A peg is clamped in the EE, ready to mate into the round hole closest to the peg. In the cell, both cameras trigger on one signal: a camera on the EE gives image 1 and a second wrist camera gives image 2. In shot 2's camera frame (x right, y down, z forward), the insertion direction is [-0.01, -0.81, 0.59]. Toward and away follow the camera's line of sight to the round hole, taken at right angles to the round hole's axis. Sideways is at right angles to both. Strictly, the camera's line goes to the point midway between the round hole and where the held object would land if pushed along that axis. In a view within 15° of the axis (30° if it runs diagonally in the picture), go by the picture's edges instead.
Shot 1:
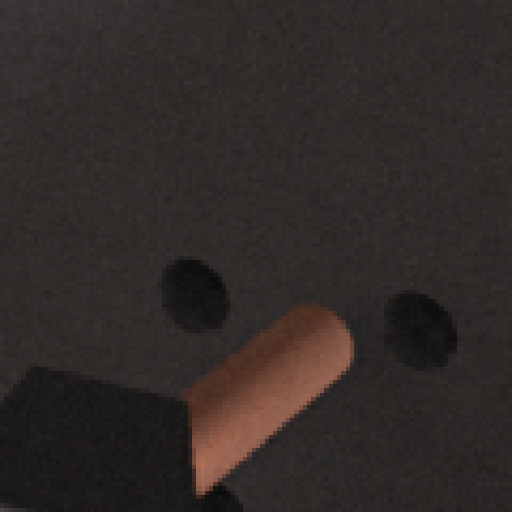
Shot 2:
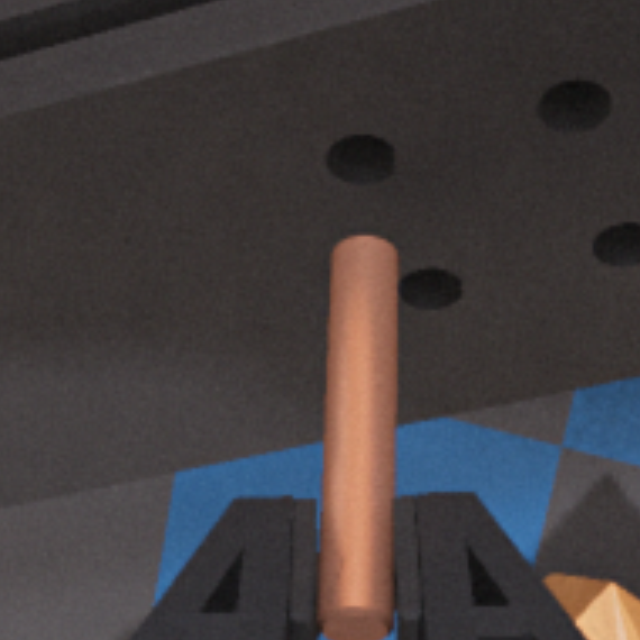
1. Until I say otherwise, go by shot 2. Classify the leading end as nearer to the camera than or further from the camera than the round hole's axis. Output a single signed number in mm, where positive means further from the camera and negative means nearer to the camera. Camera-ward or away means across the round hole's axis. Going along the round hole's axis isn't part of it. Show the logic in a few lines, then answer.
Shot 2: leading end at [365, 253], round hole at [361, 160]
Shot 1: leading end at [318, 340], round hole at [418, 332]
Let g be the gap along the axis, d the offset away from shot 2's camera, and s the offset to the right in shot 2
s ≈ 0.3 mm
In shot 2 it looks 8.1 mm out along the axis: 0.73 g + 0.68 d = 8.1
In shot 1 it looks -4.2 mm across the axis (down is positive): -0.9 d + 0.43 s = -4.2
Solving: g = 6.6 mm, d = 4.8 mm
Answer: 4.8

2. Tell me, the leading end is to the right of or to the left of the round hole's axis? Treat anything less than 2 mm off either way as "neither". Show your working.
Leading end at [365, 253], round hole at [361, 160]
Gap along the axis ≈ 6.5 mm
Pushed straight in, it lands at [365, 197]
Its miss has a component of 3.4 px to the right
Scale that way ≈ 11.39 px/mm
Offset = 3.4 / 11.39 = 0.3 mm
Answer: neither
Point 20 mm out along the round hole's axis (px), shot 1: [285, 448]
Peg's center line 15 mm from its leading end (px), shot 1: [213, 425]
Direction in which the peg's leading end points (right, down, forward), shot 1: [0.38, -0.34, 0.86]
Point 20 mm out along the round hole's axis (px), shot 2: [361, 344]
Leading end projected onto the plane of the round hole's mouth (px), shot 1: [360, 305]
